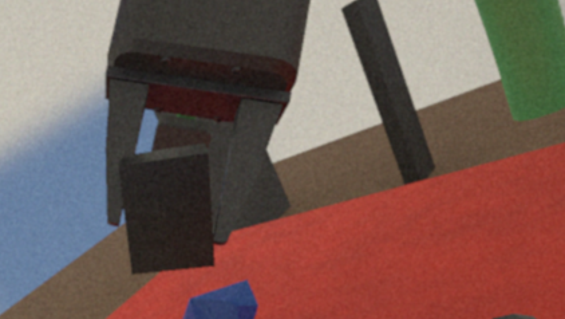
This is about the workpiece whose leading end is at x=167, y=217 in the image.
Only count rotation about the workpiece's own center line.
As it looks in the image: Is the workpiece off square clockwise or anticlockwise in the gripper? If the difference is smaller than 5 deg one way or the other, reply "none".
anticlockwise
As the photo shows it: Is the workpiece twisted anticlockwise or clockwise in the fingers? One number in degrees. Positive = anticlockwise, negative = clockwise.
17.2
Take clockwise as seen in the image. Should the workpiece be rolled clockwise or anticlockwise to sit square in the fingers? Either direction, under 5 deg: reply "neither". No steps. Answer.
clockwise
